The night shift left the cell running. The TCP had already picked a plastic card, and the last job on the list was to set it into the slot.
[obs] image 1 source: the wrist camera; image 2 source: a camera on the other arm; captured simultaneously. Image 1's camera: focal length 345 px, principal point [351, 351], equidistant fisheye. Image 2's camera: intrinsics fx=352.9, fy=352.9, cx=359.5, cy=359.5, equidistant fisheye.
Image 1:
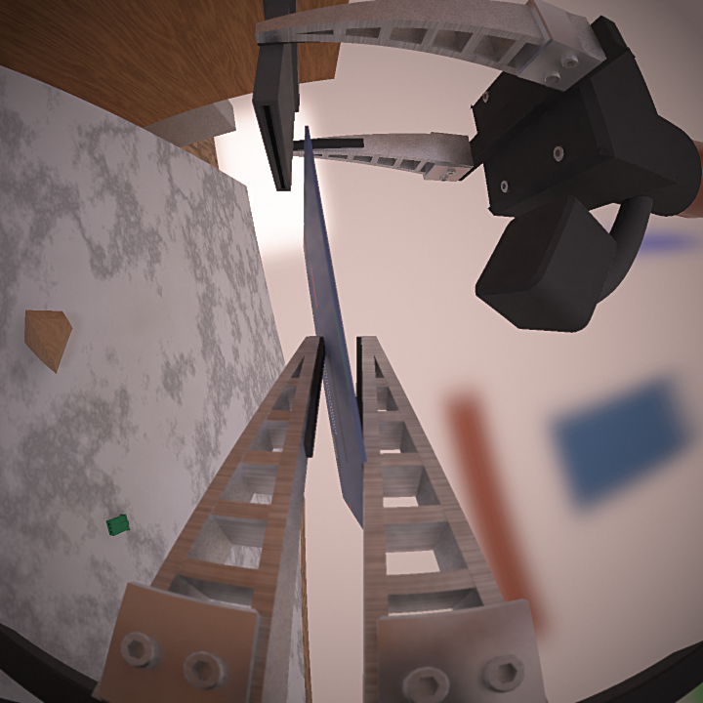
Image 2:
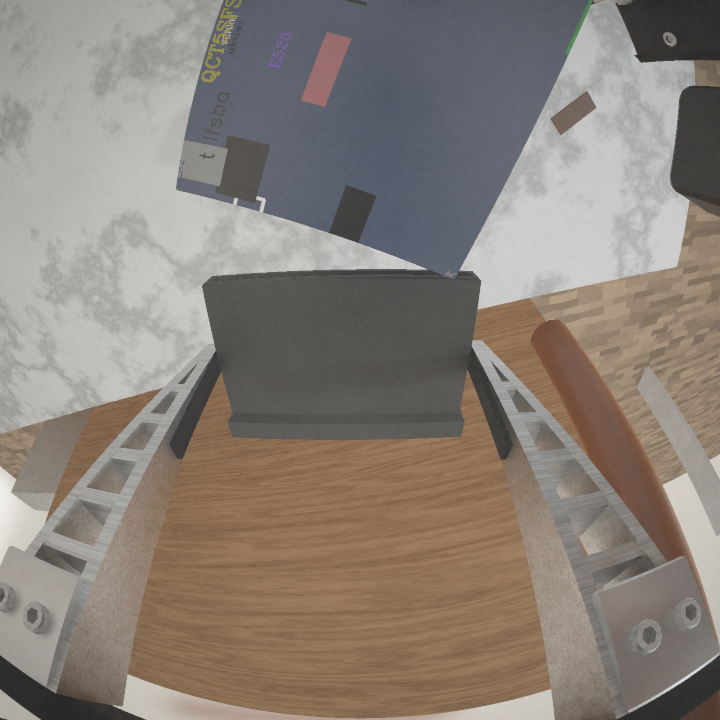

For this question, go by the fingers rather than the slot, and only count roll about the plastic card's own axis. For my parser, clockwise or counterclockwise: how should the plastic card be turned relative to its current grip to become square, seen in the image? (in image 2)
counterclockwise
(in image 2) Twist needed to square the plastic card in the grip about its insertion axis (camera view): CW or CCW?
CCW
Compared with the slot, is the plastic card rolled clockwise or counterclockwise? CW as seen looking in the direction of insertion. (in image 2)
clockwise
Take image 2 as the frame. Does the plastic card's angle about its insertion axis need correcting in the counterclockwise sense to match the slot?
Yes.
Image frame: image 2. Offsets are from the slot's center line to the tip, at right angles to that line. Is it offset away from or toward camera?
Toward
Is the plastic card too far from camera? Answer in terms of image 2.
No
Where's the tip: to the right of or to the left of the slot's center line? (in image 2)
left
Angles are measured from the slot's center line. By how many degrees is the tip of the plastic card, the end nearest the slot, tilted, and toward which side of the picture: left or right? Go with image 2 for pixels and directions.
20° to the left
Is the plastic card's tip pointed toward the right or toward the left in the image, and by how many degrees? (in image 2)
Toward the left, 20°
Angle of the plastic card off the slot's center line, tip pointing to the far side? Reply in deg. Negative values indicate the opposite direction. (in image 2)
10
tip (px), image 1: [304, 196]
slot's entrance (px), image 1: [276, 158]
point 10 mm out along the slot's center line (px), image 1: [274, 189]
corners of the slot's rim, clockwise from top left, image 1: [263, 109], [269, 108], [285, 189], [281, 189]
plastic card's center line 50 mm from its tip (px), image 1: [330, 364]
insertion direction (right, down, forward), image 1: [-0.01, -0.99, -0.10]
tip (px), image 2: [313, 227]
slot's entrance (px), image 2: [338, 272]
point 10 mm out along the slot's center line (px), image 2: [337, 225]
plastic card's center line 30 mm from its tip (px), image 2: [373, 62]
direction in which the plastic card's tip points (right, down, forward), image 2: [-0.34, 0.72, 0.60]
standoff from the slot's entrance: 11.3 mm
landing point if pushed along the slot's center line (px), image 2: [316, 287]
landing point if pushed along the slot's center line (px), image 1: [305, 162]
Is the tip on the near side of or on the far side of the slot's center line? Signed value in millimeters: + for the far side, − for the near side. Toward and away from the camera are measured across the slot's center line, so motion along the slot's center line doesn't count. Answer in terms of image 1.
3.1
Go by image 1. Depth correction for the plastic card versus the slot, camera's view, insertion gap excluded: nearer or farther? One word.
nearer
